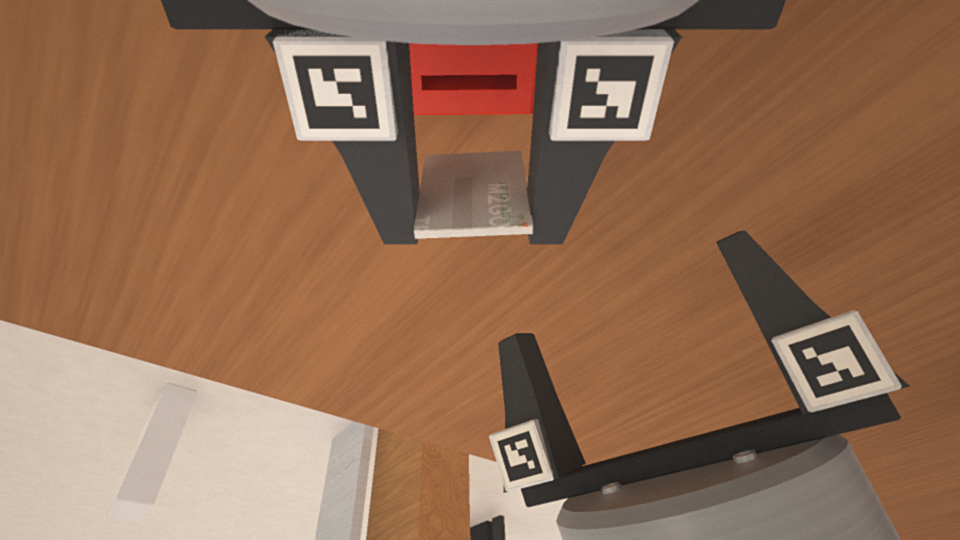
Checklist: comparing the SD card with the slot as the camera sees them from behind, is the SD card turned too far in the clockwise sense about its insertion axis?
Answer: No
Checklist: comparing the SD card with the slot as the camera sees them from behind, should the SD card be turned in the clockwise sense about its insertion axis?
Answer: Yes
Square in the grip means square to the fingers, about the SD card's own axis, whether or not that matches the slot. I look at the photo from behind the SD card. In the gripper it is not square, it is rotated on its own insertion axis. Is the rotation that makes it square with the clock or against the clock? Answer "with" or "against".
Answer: with
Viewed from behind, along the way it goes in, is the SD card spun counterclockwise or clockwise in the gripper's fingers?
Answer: counterclockwise
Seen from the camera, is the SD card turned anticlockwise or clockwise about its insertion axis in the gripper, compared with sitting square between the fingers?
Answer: Anticlockwise
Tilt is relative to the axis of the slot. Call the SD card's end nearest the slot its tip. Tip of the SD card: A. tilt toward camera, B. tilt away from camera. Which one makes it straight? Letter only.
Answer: A
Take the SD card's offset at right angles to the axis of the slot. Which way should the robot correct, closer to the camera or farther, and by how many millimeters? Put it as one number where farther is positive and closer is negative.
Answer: -6.8 mm
